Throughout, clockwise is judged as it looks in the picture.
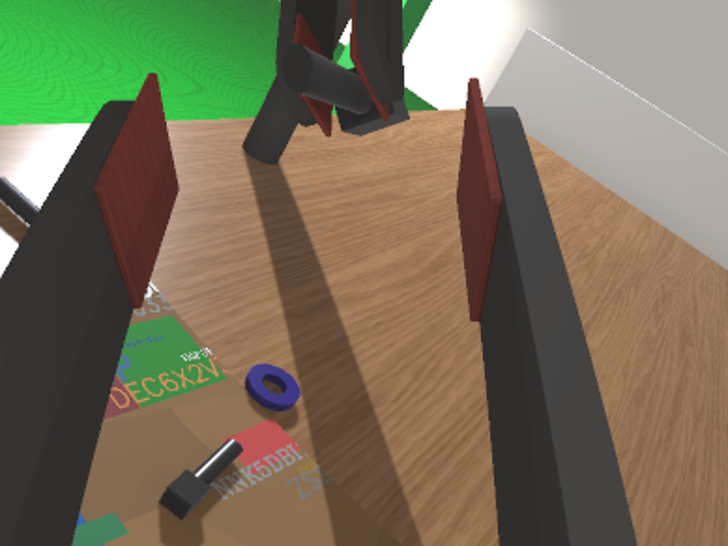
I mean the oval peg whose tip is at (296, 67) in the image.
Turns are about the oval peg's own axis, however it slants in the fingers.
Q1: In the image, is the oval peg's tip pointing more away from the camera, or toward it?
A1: toward
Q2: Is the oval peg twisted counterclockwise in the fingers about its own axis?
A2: yes
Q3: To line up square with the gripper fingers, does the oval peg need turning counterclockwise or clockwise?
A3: clockwise
